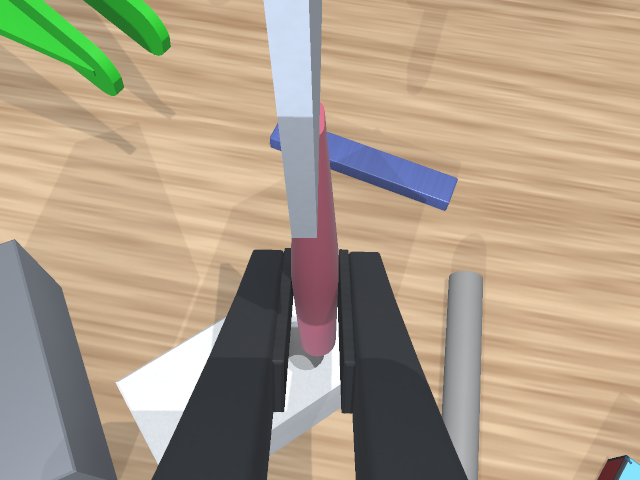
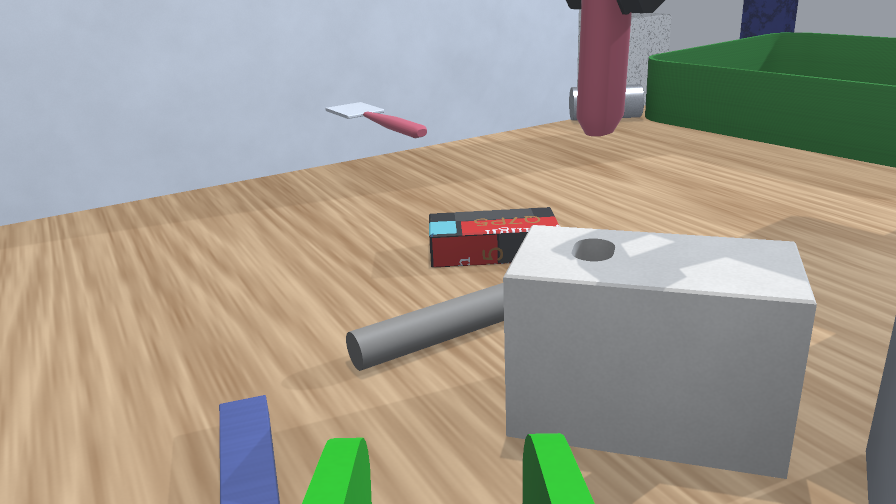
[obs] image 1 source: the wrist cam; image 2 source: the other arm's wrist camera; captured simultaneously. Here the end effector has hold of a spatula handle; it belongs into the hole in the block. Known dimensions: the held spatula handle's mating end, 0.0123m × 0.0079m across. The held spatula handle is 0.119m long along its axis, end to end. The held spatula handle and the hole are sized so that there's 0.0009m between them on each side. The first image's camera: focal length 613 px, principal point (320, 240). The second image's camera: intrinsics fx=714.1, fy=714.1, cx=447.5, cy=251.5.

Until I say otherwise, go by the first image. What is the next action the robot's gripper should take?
Swing the spatula handle's top 2 degrees to the right, pivoting on its leading end. Twist it 35 degrees anticlockwise, as seen from its top. Move the spatula handle 0.4 cm to the left and 0.5 cm toward the top of the picture. Then push it straight in.
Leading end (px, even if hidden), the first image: (318, 334)
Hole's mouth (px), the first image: (301, 345)
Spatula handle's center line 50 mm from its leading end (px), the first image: (313, 235)
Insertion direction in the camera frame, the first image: [-0.03, 0.43, 0.90]
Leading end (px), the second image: (599, 132)
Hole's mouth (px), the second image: (593, 249)
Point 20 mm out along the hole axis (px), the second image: (596, 168)
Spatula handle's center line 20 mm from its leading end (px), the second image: (604, 44)
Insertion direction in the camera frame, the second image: [0.05, 0.92, 0.39]
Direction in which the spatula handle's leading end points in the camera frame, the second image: [0.03, 0.90, 0.42]
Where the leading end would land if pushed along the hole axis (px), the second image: (595, 239)
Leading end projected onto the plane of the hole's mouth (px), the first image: (315, 364)

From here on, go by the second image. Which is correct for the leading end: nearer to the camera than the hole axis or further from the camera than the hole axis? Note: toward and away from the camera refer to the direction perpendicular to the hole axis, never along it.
Further
